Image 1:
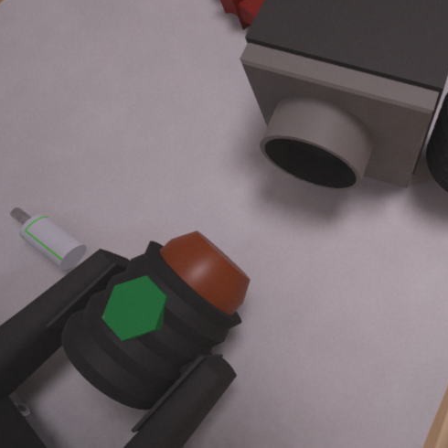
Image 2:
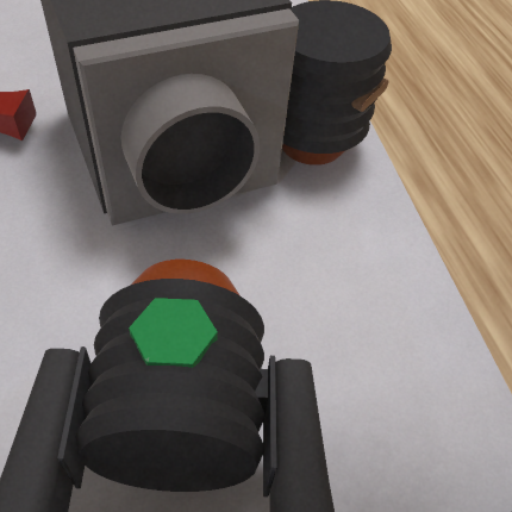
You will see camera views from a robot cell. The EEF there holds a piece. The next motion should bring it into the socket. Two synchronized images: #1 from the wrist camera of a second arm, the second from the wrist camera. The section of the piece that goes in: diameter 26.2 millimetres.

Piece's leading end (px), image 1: (223, 255)
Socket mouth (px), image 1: (310, 165)
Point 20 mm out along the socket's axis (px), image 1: (285, 228)
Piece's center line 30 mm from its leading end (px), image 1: (138, 341)
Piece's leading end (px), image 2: (185, 290)
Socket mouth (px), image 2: (199, 164)
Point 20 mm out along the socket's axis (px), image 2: (229, 223)
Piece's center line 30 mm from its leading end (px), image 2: (173, 423)
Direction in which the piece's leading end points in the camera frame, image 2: [0.04, -0.83, 0.56]
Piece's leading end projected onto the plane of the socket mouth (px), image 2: (142, 188)
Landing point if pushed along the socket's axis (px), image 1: (267, 156)

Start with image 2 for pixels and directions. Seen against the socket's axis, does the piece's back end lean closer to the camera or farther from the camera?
Closer

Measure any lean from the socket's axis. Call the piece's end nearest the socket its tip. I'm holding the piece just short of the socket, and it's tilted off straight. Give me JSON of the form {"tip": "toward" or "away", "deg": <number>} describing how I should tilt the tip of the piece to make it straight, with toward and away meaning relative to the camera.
{"tip": "toward", "deg": 7}

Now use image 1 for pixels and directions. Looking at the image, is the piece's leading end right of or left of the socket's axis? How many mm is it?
Left, 12.7 mm

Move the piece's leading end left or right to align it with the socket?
Right
